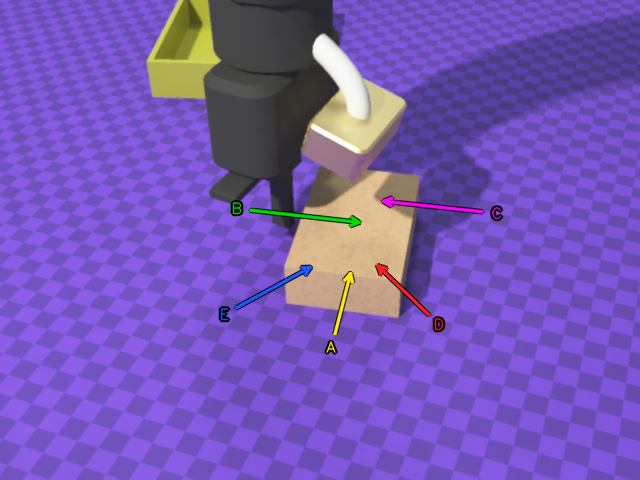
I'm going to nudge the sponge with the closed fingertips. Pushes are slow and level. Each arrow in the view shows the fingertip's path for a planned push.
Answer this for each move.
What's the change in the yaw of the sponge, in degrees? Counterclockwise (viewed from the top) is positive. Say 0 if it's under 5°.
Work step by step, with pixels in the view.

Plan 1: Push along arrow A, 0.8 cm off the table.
Center of mass: [356, 236]
Path: [335, 333] to [350, 273]
Looking along the push, its line passes 0.1 cm right of the center of mass.
That leaves almost no lever to turn it.
Answer: 0
